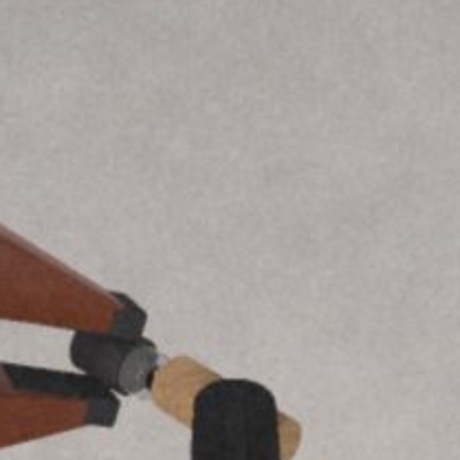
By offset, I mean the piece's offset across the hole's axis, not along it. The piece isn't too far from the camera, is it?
No, it isn't.
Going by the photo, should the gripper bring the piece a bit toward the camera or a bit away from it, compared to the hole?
A bit away from the camera, 2 mm.
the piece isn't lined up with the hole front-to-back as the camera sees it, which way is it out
forward, toward the camera
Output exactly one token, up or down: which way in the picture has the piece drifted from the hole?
up
